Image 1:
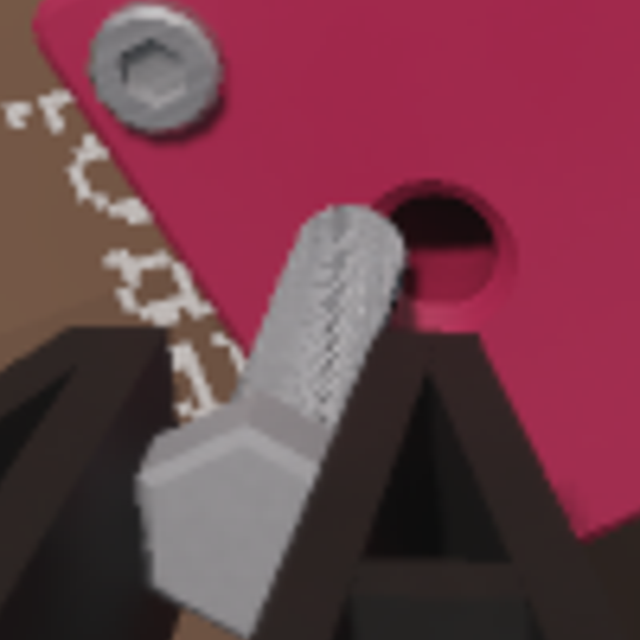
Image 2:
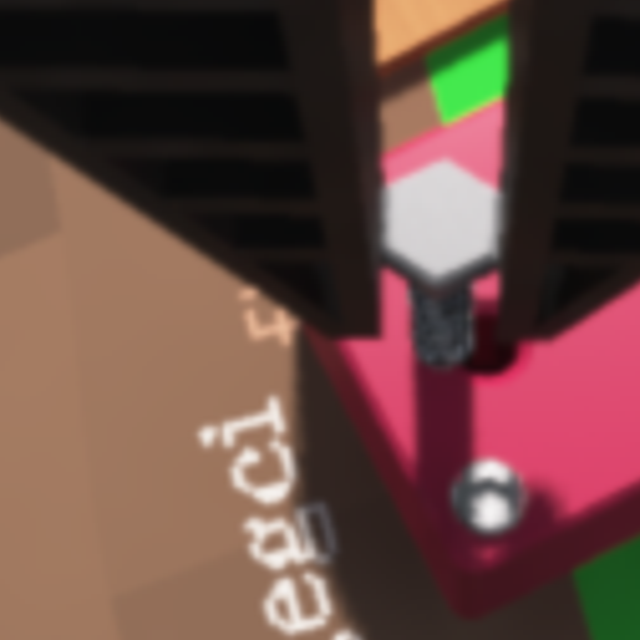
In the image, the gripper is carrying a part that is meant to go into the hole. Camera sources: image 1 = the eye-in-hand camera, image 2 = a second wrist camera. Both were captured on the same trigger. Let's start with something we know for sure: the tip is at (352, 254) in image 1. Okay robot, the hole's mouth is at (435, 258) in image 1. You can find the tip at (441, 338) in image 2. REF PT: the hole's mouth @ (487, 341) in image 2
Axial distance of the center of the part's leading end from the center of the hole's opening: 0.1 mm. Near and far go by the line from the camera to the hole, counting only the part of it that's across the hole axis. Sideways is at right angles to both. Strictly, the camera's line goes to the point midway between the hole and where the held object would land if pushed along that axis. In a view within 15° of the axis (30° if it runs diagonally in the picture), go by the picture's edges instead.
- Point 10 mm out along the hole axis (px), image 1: (413, 330)
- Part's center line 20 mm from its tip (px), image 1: (295, 408)
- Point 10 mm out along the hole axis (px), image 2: (489, 311)
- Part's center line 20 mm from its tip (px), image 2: (440, 274)
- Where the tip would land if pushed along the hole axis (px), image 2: (441, 339)
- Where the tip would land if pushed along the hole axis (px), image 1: (352, 253)
